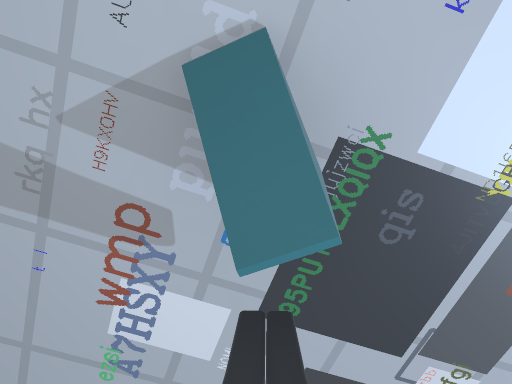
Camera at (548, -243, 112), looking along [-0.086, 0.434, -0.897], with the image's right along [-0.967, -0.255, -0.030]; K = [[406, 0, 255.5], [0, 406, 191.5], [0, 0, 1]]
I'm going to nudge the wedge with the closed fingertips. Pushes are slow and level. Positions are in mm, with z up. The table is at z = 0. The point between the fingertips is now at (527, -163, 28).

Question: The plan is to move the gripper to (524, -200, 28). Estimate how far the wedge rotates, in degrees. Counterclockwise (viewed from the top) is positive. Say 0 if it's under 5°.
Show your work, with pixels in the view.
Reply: The push goes from (265, 329) to (317, 219).
In the view, it goes mostly up.
The center of mass is at (263, 156). Projected to the push's height, it's at (263, 180).
The push's line passes right of the center of mass.
Pushing up, right of the center of mass, turns it counterclockwise.
Answer: 16
